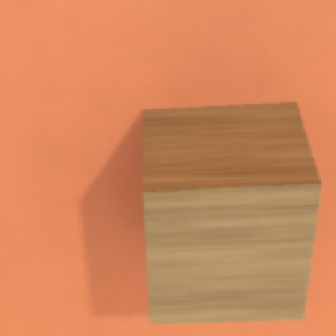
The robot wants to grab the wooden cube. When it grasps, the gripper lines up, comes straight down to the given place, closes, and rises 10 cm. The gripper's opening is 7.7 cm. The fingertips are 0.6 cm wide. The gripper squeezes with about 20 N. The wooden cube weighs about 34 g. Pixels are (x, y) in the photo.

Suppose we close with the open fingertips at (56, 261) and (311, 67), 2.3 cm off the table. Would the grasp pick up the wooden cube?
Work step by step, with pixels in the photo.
Way in: clear.
The fingers overlap it by 1.5 cm from their tips.
They meet a corner or a slope.
That's too steep for friction to hold.
Answer: No.
